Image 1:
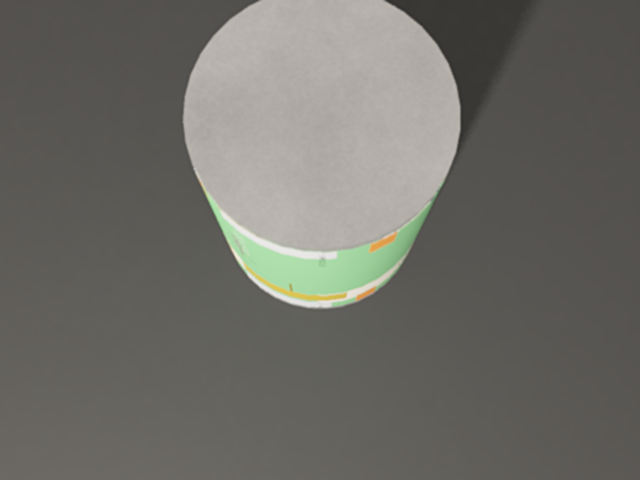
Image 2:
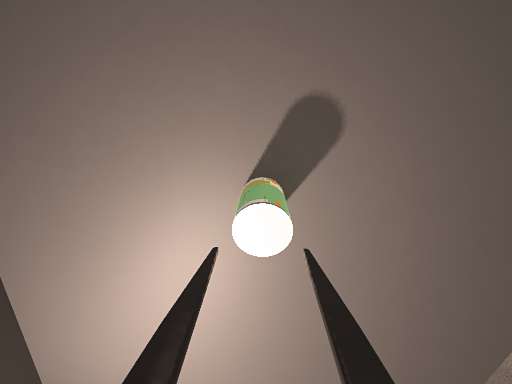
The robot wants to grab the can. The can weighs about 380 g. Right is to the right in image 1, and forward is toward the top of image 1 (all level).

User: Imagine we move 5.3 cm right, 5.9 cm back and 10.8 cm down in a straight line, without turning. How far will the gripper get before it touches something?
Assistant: About 11.2 cm
